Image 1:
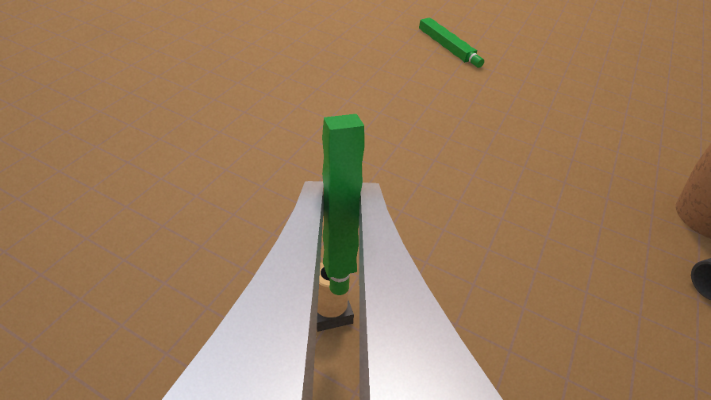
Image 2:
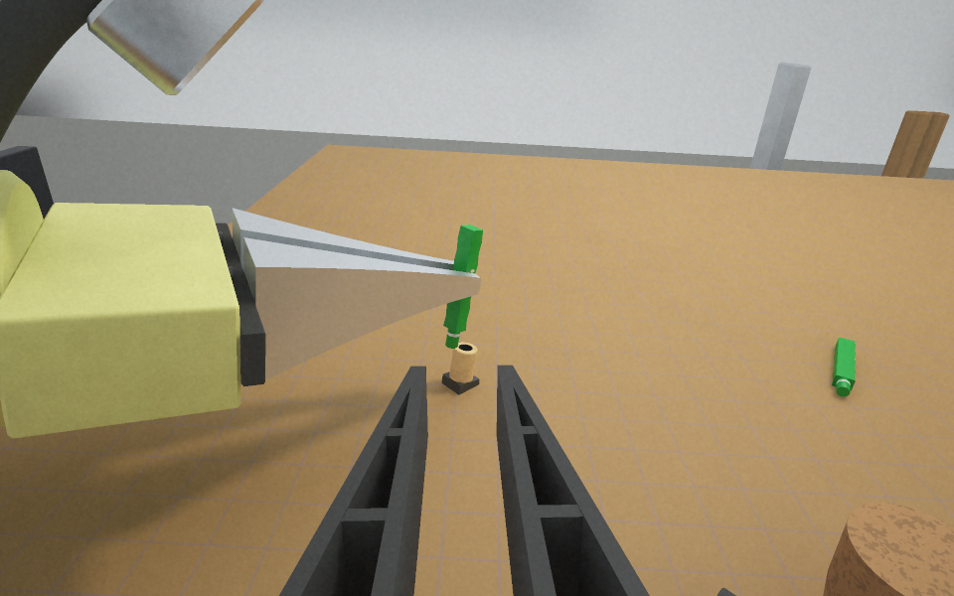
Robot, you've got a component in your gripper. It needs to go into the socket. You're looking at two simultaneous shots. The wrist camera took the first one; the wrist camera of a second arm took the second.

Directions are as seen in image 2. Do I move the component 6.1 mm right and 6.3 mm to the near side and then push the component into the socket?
Not yet. That move goes the wrong way. Shift the component 6.1 mm right and 6.3 mm to the far side. Then slide it straight in.
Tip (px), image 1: (339, 288)
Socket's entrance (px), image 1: (331, 272)
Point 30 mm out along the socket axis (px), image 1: (332, 193)
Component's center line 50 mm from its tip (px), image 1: (343, 128)
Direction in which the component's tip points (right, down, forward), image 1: [-0.04, 0.79, 0.61]
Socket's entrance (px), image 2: (465, 347)
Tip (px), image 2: (451, 345)
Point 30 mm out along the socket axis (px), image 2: (475, 283)
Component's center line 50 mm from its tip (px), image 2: (471, 231)
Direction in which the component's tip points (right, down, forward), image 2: [-0.17, 0.92, 0.35]
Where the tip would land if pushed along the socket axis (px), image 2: (450, 352)
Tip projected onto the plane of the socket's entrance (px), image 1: (339, 295)
